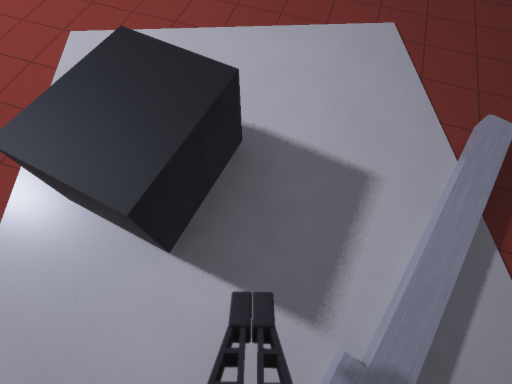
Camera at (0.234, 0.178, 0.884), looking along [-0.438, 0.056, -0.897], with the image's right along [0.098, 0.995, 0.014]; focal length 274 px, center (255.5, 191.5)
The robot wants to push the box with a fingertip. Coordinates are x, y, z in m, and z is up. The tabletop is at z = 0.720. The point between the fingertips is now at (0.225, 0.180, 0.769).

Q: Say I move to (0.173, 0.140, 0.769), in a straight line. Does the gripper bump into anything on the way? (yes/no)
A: yes

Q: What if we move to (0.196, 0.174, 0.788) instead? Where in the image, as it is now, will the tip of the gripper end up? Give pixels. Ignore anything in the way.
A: (231, 215)

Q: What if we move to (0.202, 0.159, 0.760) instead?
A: (202, 252)

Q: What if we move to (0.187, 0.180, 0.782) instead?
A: (243, 199)

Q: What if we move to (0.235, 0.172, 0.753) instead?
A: (236, 330)

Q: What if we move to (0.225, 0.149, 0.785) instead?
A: (160, 305)

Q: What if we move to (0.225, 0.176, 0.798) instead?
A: (240, 293)

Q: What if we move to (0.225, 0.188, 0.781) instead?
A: (276, 294)
